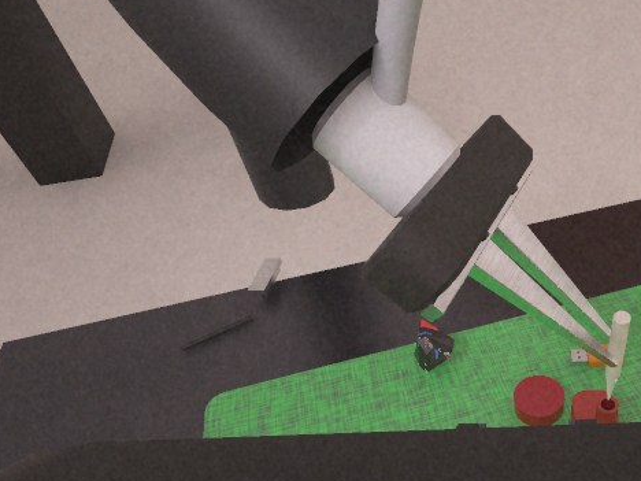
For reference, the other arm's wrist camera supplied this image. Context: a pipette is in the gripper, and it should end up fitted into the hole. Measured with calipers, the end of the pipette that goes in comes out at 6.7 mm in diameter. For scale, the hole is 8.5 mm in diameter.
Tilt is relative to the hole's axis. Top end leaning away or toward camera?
toward
